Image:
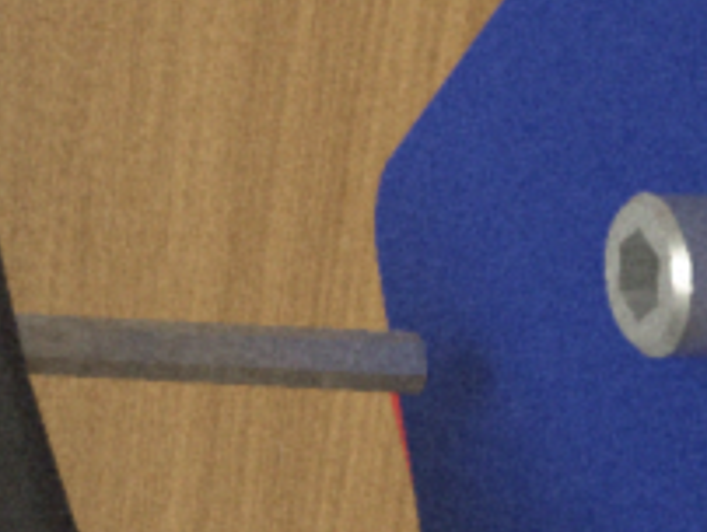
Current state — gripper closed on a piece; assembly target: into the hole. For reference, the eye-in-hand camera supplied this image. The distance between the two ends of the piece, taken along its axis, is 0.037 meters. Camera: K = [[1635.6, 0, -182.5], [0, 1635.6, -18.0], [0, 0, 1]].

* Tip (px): [421, 363]
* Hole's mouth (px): [638, 274]
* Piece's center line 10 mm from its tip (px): [230, 353]
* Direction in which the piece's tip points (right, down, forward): [1.00, 0.04, -0.04]
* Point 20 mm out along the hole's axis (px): [120, 264]
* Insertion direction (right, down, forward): [1.00, 0.02, -0.02]
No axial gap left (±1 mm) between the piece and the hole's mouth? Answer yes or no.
Yes
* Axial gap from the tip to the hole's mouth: 0 mm
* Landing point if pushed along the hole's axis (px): [425, 363]
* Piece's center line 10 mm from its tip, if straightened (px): [231, 359]
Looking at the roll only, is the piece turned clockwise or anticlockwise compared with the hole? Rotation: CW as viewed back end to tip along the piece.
Anticlockwise
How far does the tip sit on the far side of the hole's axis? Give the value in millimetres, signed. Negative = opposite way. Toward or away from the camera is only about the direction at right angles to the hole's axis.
24
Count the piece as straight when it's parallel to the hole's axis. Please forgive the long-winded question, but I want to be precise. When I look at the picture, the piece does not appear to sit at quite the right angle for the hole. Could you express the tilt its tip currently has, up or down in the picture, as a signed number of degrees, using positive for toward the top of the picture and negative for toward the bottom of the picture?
-2°
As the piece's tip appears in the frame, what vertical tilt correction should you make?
Tip tilted up
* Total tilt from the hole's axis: 2 deg
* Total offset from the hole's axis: 25 mm
